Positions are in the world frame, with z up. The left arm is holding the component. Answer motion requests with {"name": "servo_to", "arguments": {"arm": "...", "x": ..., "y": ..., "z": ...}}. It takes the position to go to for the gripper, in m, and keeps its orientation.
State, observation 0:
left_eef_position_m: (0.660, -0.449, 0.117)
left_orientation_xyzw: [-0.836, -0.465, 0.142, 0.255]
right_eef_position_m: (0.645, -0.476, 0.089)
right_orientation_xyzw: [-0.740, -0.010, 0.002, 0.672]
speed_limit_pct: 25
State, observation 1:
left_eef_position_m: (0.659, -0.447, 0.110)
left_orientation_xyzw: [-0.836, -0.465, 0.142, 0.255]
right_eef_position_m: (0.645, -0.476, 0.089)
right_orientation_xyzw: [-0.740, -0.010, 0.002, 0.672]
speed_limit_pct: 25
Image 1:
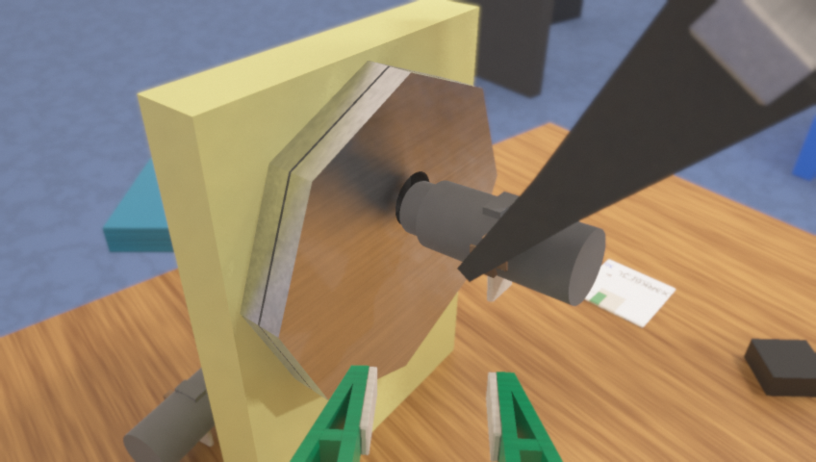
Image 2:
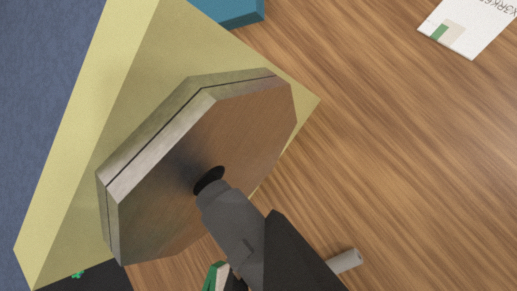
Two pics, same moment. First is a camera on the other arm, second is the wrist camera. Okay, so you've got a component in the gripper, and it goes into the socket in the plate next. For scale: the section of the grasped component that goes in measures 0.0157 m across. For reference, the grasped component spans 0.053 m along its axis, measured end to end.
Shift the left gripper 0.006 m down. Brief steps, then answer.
Now at (0.659, -0.447, 0.110)
Move by (0.000, 0.000, -0.006)
x: 0.659 + 0.000 = 0.659
y: -0.447 + 0.000 = -0.447
z: 0.110 - 0.006 = 0.104
Answer: {"name": "servo_to", "arguments": {"arm": "left", "x": 0.659, "y": -0.447, "z": 0.104}}
